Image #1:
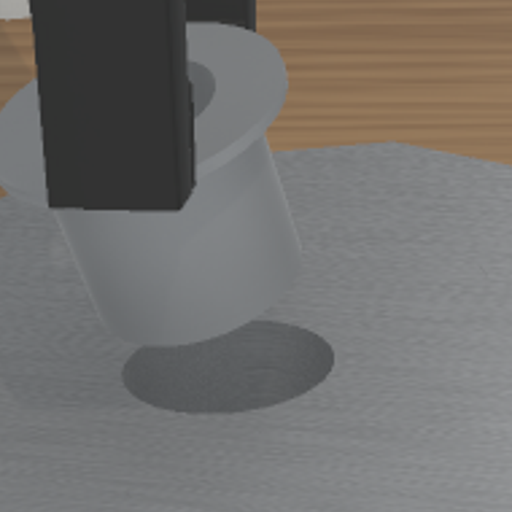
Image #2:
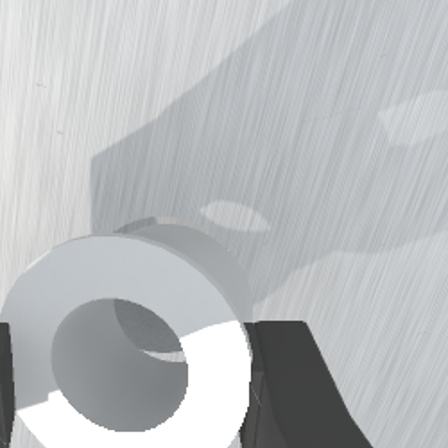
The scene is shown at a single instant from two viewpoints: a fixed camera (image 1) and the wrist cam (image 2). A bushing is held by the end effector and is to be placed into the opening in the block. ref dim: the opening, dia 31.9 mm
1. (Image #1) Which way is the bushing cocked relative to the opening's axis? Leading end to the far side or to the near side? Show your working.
If it were straight, the bushing would be seen about 67° from end-on
It's seen about 55° from end-on
Its tail end leans 67 - 55 = 12° to the near side, so its leading end points to the far side
Answer: Far side
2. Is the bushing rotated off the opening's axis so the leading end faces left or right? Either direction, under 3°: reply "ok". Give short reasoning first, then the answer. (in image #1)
Leading end at (198, 275)
10 mm back along its center line: (179, 222)
If it were straight, that would be at (193, 213)
The difference has a component of 14.7 px left
At about 6.93 px/mm, that's 14.7 / 6.93 = 2.1 mm
Its tail end leans asin(2.1 / 10) = 12° that way, so its leading end points right
Answer: Right
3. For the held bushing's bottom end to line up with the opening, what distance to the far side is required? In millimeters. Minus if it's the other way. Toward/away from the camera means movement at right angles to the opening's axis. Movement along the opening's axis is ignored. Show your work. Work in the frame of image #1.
Image #1: leading end at (198, 275), opening at (228, 364)
Image #2: leading end at (170, 305), opening at (162, 288)
Let g be the gap along the axis, d the offset away from image #1's camera, and s the offset to the right in image #1
s ≈ -3.2 mm
In image #1 it looks 13.5 mm out along the axis: 0.9 g + 0.43 d = 13.5
In image #2 it looks 1.8 mm across the axis (right is positive): 0.97 d + 0.24 s = 1.8
Solving: g = 13.7 mm, d = 2.6 mm
Answer: -2.6
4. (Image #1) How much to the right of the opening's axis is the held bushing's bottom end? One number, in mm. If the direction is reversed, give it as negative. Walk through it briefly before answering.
Leading end at (198, 275), opening at (228, 364)
Gap along the axis ≈ 13.7 mm
Pushed straight in, it lands at (206, 358)
Its miss has a component of 21.6 px left
Scale that way ≈ 6.68 px/mm
Offset = 21.6 / 6.68 = 3.2 mm
Answer: -3.2
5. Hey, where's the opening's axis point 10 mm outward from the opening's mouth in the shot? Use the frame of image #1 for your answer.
(223, 303)
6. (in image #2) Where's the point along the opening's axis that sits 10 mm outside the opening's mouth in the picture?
(161, 312)
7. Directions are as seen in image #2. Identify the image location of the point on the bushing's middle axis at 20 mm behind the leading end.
(138, 343)
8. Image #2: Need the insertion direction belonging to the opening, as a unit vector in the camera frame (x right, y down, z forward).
[0.07, -0.56, 0.82]
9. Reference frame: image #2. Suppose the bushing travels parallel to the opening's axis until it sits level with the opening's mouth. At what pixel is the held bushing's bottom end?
(172, 272)
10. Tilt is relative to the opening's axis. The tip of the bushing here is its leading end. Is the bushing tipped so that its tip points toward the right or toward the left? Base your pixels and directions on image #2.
Its tip points toward the right.
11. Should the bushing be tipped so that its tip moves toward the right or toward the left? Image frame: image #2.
Its tip should move toward the left.
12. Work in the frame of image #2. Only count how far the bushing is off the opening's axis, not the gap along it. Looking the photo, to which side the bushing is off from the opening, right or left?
Right
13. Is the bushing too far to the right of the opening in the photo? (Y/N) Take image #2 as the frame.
Y
